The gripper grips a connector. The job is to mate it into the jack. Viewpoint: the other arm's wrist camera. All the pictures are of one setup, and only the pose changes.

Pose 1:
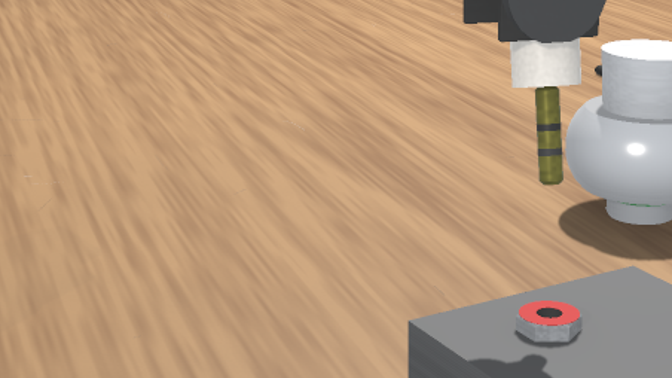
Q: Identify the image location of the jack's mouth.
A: (549, 313)
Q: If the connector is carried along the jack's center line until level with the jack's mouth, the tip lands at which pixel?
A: (546, 299)
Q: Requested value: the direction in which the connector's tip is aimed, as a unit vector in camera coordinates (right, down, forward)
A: [0.05, 0.98, 0.19]

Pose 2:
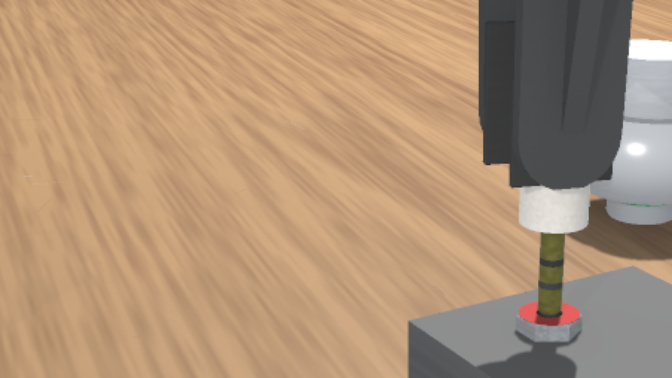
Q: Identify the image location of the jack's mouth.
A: (549, 313)
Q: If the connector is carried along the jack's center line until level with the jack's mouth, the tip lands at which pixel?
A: (549, 313)
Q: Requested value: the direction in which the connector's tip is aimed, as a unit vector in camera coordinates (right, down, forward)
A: [-0.03, 0.92, 0.39]

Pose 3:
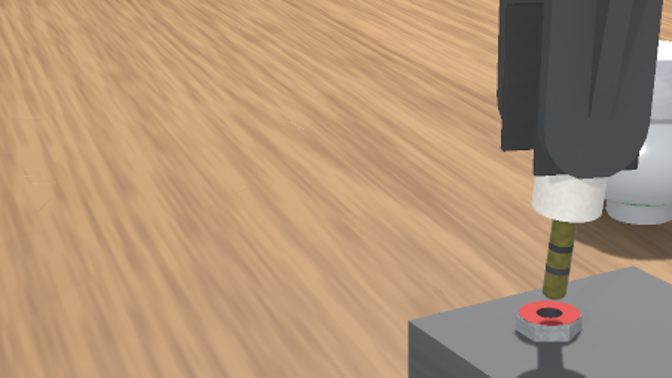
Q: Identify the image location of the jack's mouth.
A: (549, 313)
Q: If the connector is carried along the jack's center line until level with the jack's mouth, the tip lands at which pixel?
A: (552, 316)
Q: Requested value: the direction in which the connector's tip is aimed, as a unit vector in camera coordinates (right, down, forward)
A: [-0.12, 0.88, 0.46]

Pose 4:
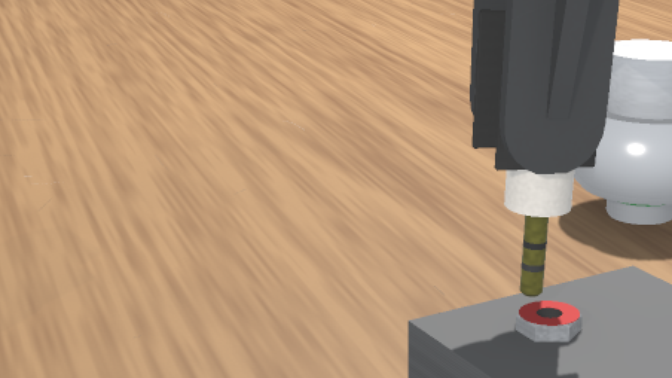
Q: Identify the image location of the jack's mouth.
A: (549, 313)
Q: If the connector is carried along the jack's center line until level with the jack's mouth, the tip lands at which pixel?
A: (530, 294)
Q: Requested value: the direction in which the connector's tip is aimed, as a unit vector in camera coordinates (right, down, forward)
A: [-0.07, 0.92, 0.39]

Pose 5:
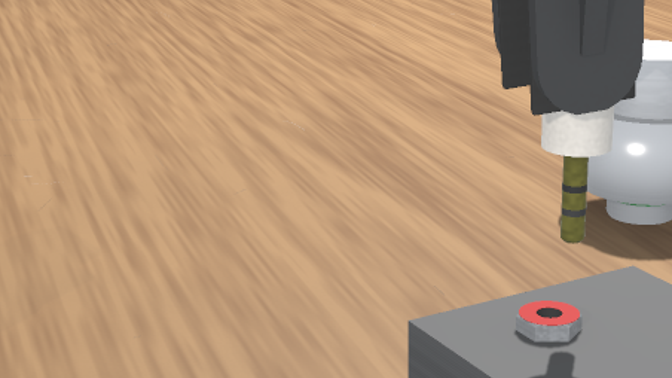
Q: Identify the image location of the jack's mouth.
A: (549, 313)
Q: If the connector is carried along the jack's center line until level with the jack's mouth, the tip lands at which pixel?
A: (568, 310)
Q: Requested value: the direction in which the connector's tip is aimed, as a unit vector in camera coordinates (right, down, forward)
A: [-0.03, 0.92, 0.40]

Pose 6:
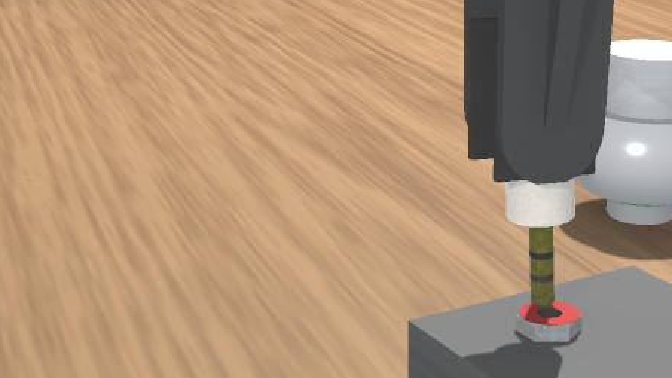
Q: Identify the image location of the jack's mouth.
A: (549, 313)
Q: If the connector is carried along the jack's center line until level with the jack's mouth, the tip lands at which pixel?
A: (542, 305)
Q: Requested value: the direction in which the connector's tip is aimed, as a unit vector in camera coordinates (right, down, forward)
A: [0.03, 0.91, 0.40]

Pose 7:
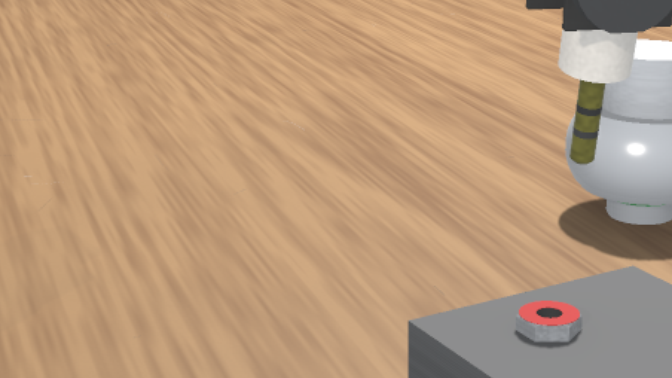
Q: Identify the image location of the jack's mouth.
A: (549, 313)
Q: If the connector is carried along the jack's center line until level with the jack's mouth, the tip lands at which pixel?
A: (573, 309)
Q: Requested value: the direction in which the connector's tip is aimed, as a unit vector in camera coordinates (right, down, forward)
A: [-0.10, 0.83, 0.55]

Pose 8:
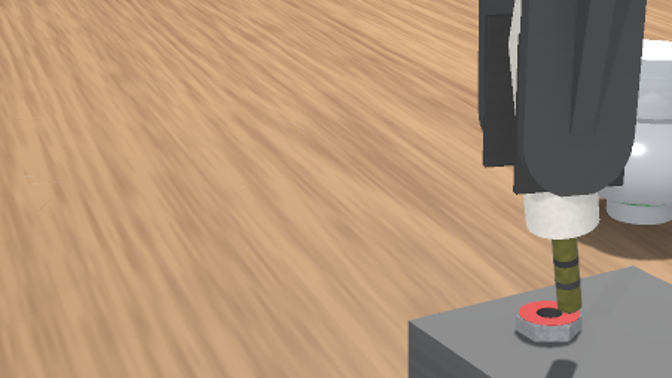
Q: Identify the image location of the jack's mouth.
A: (549, 313)
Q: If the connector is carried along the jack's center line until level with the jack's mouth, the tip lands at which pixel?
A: (568, 332)
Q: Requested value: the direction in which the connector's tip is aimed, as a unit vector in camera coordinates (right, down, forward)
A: [0.09, 0.85, 0.52]
